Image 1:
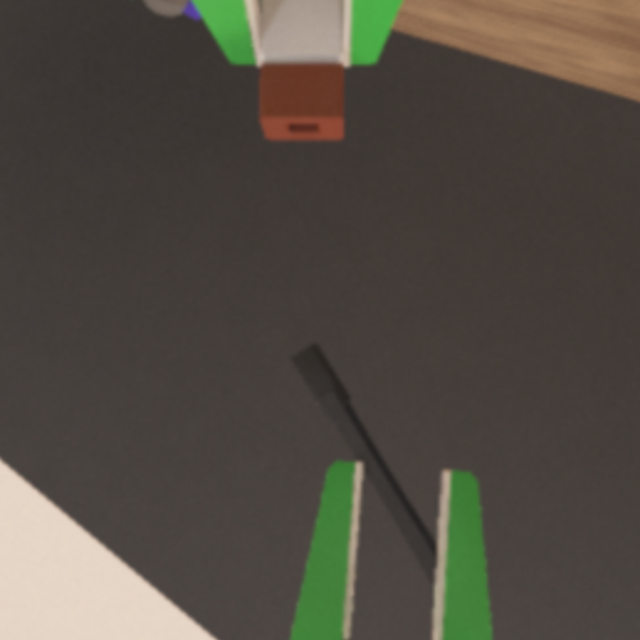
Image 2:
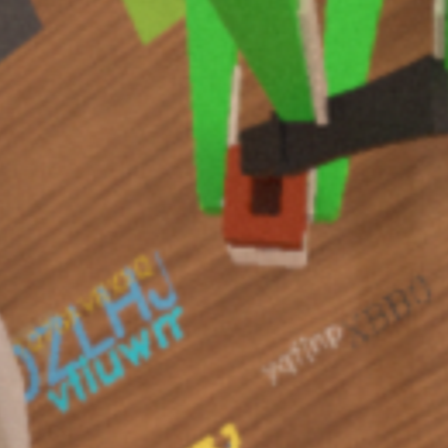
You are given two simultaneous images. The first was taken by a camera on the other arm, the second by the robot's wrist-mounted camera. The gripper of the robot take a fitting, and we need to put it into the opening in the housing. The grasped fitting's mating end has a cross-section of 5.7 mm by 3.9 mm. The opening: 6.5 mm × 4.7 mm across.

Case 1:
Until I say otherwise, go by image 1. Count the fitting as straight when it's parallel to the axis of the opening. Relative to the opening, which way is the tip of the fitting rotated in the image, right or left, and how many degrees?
Left, 31.8 degrees

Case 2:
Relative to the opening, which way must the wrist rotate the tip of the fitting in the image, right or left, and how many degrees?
Right, 31.8 degrees

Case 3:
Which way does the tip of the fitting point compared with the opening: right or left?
Left

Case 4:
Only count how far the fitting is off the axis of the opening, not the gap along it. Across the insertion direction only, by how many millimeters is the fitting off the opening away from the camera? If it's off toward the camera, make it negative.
+2.3 mm
